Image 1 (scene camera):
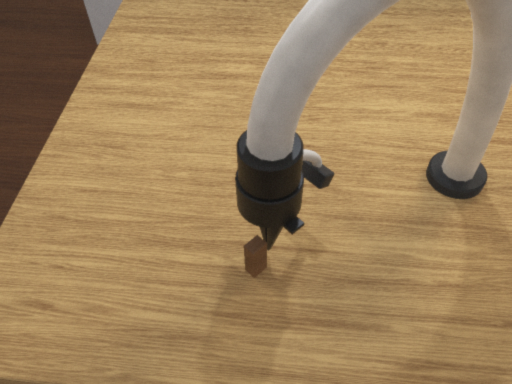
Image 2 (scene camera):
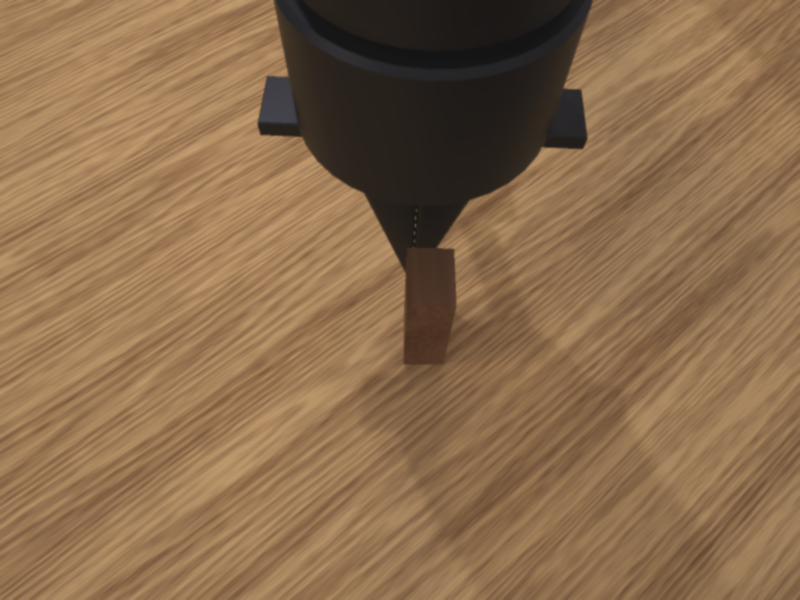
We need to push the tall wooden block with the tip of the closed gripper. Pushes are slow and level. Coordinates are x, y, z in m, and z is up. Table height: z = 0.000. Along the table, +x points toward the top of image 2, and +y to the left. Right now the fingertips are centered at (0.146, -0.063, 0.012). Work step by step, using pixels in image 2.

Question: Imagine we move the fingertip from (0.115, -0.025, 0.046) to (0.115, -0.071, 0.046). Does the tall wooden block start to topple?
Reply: Center of mass: (426, 311)
Path: (321, 294) to (436, 295)
The push is 0.046 m up, and the edge of the base is 0.009 m past the center of mass.
Tipping takes table friction over about 0.2, and most tables have more.
Answer: Yes
